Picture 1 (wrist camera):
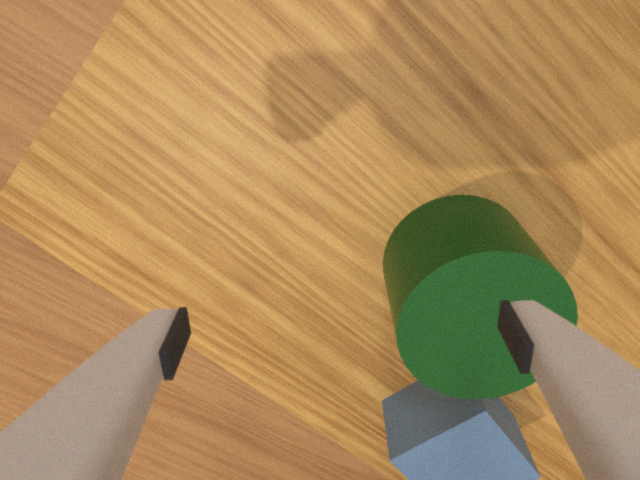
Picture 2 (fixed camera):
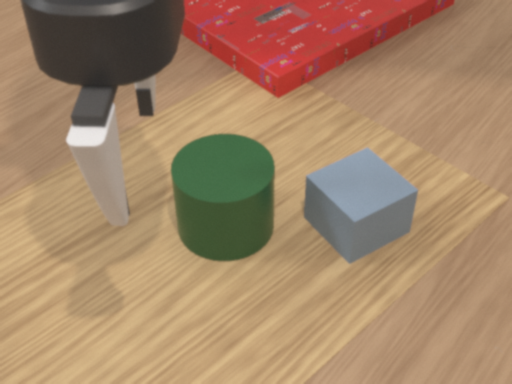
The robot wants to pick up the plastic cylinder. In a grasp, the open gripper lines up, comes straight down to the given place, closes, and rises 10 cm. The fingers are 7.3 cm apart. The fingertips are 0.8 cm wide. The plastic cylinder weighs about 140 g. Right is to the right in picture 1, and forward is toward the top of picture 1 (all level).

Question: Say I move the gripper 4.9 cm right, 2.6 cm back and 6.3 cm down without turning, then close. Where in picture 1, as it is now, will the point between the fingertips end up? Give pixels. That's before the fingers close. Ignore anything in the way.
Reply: [472, 278]

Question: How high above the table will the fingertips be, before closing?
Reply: 3.3 cm

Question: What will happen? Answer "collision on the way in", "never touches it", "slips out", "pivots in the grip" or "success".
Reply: success
